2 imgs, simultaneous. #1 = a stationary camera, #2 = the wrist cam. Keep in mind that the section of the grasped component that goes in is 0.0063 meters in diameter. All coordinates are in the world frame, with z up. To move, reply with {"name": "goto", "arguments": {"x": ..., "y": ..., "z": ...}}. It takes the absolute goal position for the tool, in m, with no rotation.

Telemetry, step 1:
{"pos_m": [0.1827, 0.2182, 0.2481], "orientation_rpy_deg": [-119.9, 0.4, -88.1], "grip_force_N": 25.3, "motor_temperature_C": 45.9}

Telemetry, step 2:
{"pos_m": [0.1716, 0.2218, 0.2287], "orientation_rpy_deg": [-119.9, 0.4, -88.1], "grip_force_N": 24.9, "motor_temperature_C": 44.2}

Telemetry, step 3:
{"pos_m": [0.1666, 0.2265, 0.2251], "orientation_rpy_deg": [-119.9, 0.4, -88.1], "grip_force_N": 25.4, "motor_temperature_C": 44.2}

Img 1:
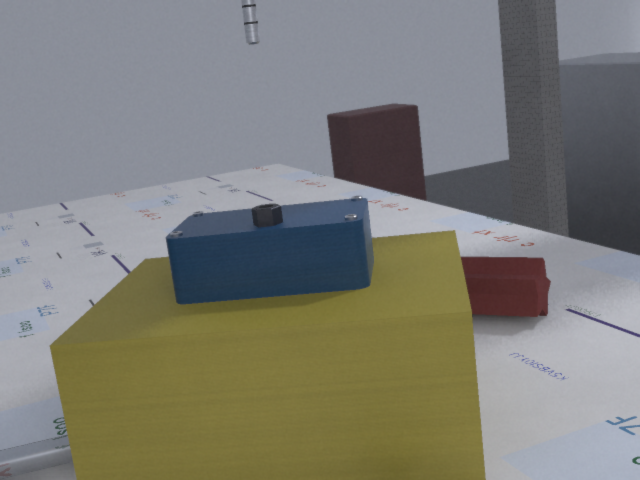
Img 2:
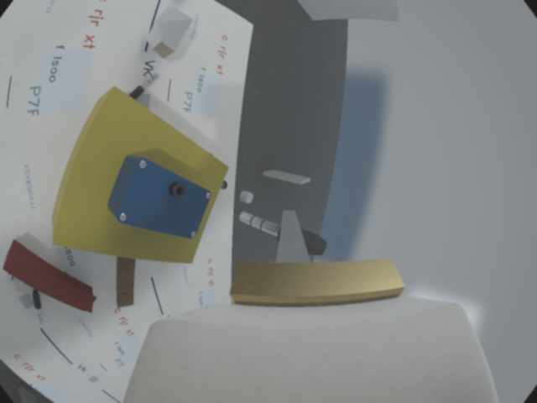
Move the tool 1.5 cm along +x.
{"name": "goto", "arguments": {"x": 0.1816, "y": 0.2265, "z": 0.2251}}
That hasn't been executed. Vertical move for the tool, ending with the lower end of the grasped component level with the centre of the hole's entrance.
{"name": "goto", "arguments": {"x": 0.1666, "y": 0.2265, "z": 0.1494}}
